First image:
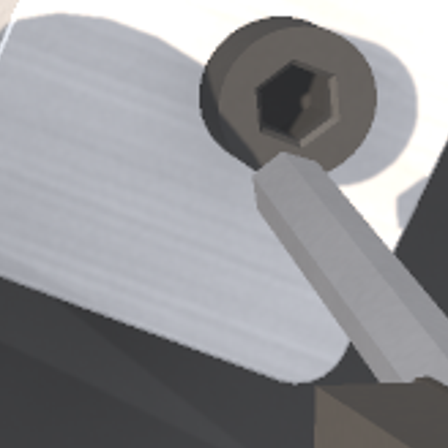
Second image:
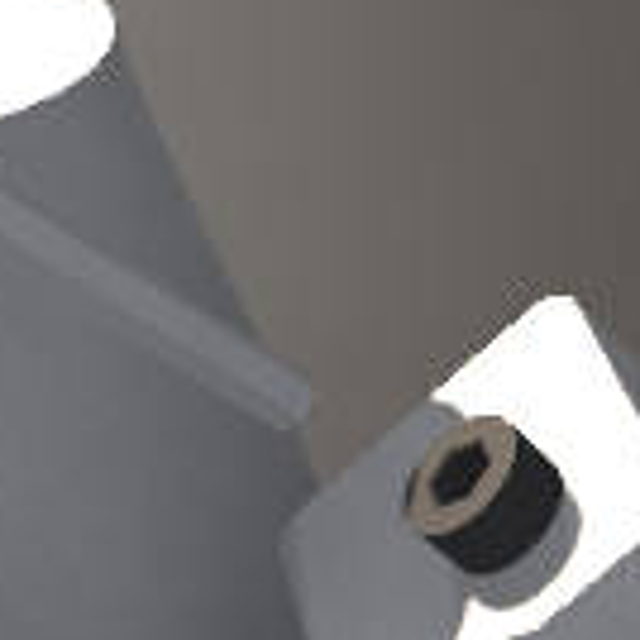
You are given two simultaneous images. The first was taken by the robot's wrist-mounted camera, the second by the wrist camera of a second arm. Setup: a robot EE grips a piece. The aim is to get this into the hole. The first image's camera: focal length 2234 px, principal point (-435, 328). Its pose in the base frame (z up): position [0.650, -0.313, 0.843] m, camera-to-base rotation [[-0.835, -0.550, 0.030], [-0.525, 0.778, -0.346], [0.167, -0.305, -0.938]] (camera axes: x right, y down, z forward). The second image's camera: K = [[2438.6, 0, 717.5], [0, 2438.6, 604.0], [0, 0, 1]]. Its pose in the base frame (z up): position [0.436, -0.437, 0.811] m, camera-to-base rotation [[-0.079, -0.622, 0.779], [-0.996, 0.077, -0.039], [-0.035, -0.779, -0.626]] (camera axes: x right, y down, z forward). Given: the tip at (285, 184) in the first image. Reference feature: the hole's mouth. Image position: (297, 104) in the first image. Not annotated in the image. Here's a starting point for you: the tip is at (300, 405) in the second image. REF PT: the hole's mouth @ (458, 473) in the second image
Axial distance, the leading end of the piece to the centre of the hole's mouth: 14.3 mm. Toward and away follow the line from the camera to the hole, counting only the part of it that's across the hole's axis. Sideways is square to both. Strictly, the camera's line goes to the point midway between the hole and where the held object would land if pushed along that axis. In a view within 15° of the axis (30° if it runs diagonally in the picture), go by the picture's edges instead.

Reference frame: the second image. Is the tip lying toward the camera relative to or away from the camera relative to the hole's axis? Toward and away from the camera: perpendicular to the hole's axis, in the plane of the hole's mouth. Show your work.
The second image: tip at (300, 405), hole at (458, 473)
The first image: tip at (285, 184), hole at (297, 104)
Let g be the gap along the axis, d the offset away from the second image's camera, and s the offset downward in the second image
s ≈ 4.5 mm
In the second image it looks 14.2 mm out along the axis: 0.83 g + 0.55 d - 0.01 s = 14.2
In the first image it looks 2.5 mm out along the axis: 0.31 g - 0.87 d + 0.38 s = 2.5
Solving: g = 14.4 mm, d = 4.2 mm
Final answer: away

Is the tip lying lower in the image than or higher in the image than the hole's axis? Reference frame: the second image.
lower

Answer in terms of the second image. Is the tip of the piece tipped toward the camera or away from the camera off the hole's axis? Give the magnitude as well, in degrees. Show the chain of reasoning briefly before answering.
If it were straight, the piece would be seen about 60° from end-on
It's seen about 61° from end-on
Its rear end leans 61 - 60 = 1° away from the camera, so its tip points toward the camera
Final answer: toward, 1°

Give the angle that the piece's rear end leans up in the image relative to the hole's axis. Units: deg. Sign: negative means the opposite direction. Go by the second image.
-7
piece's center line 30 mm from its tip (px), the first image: (395, 327)
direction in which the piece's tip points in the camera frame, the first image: [0.06, -0.37, 0.93]
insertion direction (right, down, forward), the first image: [0.04, -0.25, 0.97]
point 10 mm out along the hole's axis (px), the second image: (385, 410)
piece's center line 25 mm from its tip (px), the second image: (63, 259)
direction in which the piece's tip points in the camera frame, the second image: [0.65, 0.42, 0.63]
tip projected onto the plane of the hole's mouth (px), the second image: (407, 494)
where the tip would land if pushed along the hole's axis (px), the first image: (239, 151)
